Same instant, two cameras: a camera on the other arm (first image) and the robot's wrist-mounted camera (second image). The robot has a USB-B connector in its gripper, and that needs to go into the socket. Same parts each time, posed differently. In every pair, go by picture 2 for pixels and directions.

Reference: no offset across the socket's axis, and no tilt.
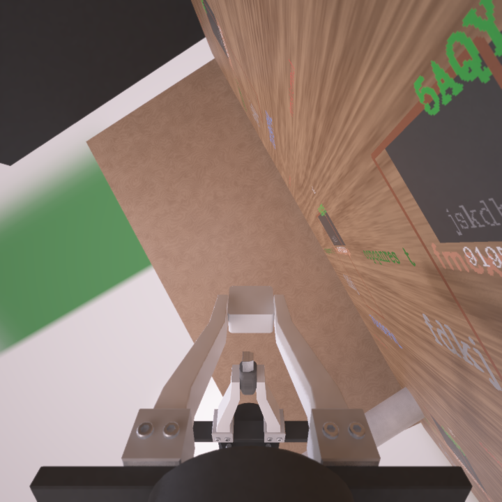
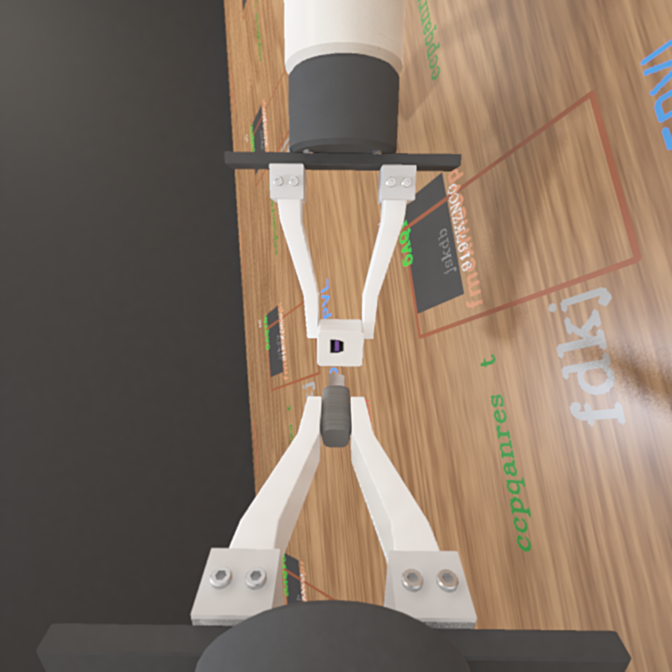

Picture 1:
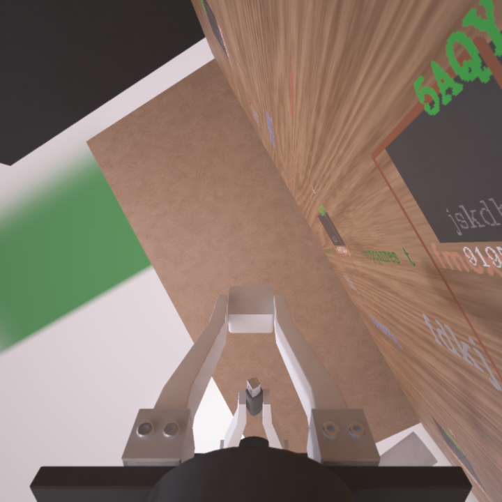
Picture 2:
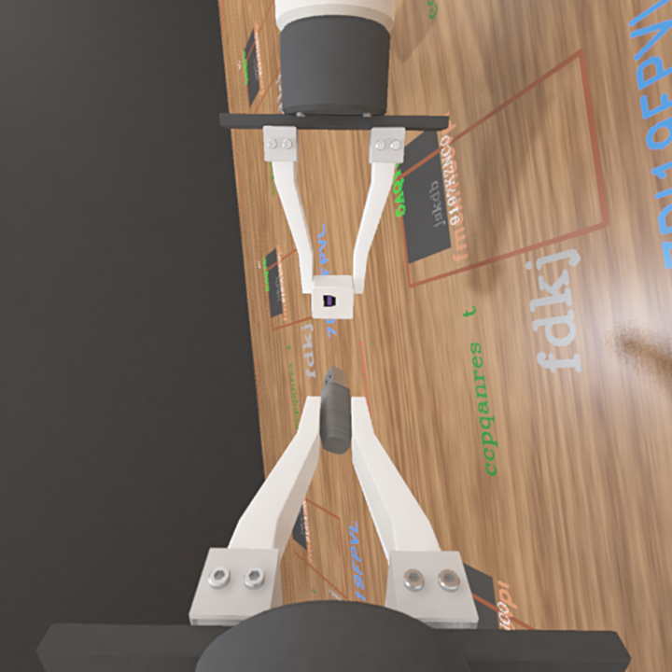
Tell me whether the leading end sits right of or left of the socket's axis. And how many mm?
Right, 4.1 mm
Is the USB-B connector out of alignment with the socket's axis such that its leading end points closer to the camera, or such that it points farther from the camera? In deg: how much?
Closer, 1 degree
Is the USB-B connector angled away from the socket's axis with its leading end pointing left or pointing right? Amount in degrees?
Left, 1 degree

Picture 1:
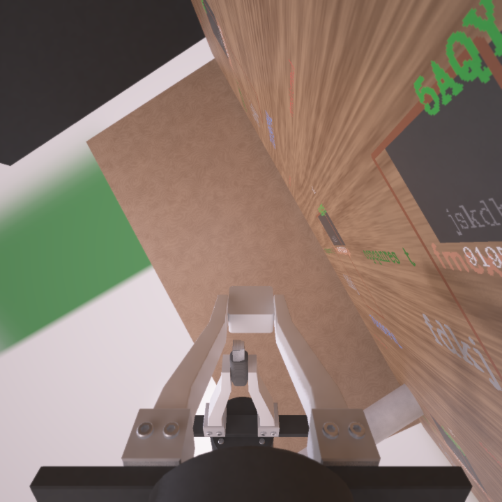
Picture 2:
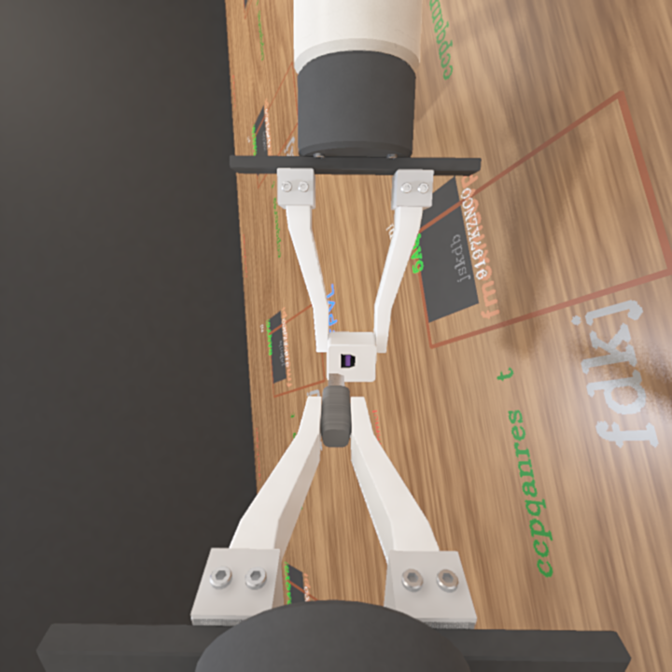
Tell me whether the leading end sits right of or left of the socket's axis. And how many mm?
Left, 5.8 mm
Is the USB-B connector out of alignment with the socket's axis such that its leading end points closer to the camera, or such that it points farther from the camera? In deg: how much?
0 degrees
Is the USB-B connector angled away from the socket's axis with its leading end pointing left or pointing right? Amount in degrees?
0 degrees
